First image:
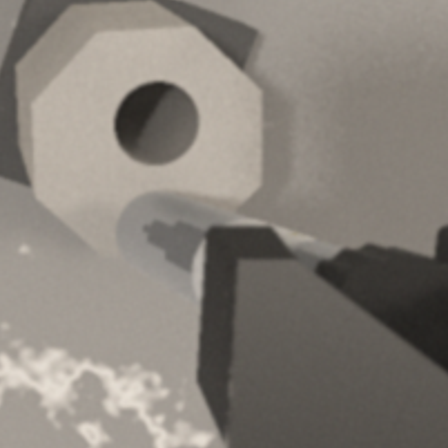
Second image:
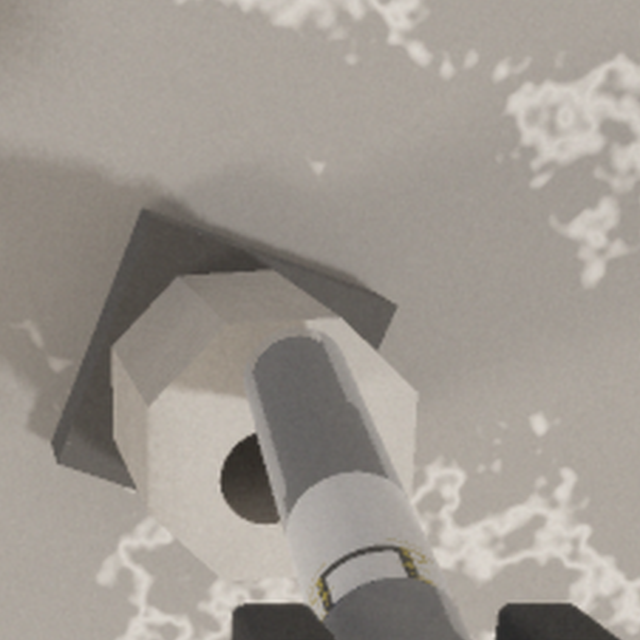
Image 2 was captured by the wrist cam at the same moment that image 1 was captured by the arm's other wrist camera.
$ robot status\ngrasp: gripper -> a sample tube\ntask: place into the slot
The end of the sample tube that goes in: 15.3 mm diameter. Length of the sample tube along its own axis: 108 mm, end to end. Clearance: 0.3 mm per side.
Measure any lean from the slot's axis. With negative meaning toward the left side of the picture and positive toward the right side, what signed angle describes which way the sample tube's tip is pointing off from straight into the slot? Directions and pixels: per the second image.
+4.5°

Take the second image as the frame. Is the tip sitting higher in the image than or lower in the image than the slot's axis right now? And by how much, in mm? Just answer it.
higher, 19 mm

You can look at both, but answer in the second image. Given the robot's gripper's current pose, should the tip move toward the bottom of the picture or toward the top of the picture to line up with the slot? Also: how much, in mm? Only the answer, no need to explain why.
down, 19 mm

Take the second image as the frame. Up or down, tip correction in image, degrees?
Down 8.7°

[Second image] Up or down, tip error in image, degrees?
Up 8.7°

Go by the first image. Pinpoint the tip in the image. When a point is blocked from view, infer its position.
(155, 232)

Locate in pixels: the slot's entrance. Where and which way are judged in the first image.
(156, 123)

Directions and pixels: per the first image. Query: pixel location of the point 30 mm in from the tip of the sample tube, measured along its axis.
(200, 252)

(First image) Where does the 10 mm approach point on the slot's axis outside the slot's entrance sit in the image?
(165, 134)

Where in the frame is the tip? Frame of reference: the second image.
(293, 373)

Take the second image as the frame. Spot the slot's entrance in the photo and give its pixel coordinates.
(269, 477)

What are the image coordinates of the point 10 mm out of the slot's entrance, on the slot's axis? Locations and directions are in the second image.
(283, 494)

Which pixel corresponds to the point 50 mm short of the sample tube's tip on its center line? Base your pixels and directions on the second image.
(345, 516)

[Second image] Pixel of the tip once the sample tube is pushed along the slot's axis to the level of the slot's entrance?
(282, 362)

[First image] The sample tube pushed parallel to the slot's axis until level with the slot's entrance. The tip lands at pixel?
(149, 221)

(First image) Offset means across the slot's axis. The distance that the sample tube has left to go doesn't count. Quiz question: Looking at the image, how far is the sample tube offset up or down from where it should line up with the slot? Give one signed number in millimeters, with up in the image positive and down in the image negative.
-19 mm

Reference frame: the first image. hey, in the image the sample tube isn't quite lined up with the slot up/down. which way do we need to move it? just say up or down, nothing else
up
